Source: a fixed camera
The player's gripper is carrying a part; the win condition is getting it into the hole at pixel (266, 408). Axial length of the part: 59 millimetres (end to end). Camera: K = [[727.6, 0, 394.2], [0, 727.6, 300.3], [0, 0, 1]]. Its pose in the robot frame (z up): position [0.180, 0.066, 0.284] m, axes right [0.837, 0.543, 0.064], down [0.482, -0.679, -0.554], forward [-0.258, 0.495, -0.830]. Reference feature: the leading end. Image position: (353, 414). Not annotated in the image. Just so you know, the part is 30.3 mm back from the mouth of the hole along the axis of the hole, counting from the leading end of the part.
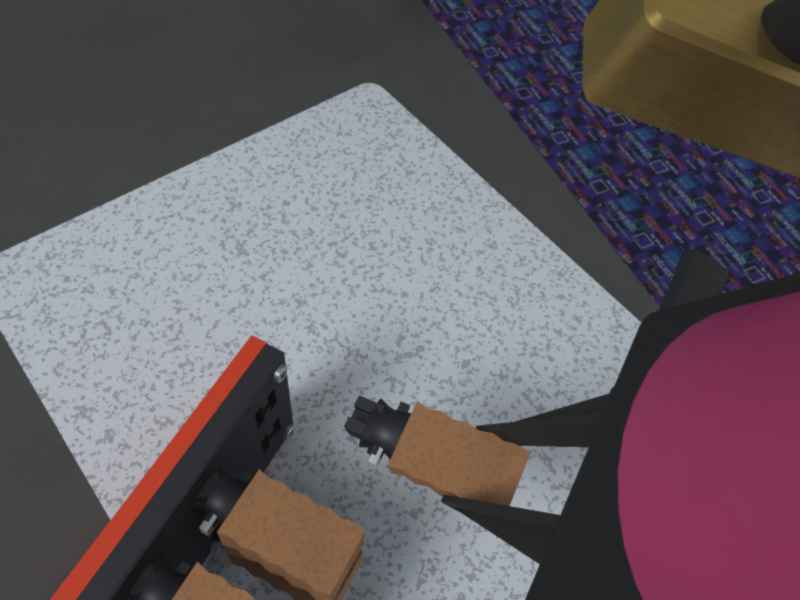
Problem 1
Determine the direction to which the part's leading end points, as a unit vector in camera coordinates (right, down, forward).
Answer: [-0.91, -0.36, 0.22]

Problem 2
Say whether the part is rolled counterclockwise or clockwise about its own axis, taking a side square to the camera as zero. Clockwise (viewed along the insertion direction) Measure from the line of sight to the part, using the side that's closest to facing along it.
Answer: Clockwise

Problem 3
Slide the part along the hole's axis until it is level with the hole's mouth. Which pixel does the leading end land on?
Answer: (278, 376)

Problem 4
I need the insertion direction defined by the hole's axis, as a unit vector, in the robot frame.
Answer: [-1.00, -0.09, 0.00]

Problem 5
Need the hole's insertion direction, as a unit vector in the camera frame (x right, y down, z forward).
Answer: [-0.88, -0.42, 0.21]

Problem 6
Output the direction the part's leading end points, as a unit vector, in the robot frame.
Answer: [-0.99, -0.14, -0.04]

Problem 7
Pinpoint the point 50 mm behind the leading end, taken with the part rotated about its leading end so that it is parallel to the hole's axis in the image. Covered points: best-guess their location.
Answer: (486, 483)

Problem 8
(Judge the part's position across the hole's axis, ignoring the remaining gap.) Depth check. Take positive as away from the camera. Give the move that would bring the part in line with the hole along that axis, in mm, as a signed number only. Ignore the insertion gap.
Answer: +6.0

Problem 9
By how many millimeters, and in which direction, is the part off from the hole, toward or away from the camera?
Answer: 6.0 mm toward the camera

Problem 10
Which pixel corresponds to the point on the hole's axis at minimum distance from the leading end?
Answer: (339, 447)

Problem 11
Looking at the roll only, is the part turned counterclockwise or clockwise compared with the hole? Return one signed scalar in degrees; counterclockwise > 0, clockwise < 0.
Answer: 13.9

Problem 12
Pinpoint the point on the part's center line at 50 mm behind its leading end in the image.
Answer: (489, 475)

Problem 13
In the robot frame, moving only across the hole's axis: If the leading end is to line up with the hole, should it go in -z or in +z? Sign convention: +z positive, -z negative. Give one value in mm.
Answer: -9.9

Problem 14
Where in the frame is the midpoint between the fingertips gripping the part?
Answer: (466, 469)
